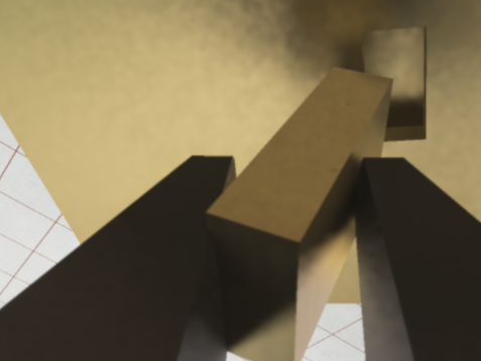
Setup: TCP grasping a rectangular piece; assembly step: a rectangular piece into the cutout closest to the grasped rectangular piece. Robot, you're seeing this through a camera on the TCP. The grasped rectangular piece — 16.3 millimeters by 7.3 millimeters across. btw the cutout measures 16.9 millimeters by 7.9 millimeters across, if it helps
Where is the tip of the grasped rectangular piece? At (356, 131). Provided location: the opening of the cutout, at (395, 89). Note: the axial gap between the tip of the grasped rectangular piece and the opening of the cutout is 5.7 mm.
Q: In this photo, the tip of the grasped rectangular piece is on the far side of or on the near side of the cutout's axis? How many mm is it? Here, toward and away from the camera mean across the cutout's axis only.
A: 2.4 mm to the far side

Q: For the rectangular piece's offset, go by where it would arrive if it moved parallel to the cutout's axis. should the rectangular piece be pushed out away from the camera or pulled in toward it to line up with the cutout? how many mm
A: pulled in toward the camera, 2.4 mm

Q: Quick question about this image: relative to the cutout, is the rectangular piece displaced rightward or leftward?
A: It's displaced leftward.

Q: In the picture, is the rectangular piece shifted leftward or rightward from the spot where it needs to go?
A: It's shifted leftward.

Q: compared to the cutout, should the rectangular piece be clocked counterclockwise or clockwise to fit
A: counterclockwise

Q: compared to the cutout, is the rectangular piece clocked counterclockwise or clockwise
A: clockwise

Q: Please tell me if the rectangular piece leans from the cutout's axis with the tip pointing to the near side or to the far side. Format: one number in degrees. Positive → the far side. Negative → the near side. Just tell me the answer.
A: 6
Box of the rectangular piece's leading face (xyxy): [325, 66, 393, 189]
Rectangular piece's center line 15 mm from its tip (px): (314, 202)
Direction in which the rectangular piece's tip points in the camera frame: [0.37, -0.49, 0.79]
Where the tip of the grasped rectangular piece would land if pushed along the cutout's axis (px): (356, 107)
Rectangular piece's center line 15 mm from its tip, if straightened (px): (355, 217)
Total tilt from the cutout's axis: 17°
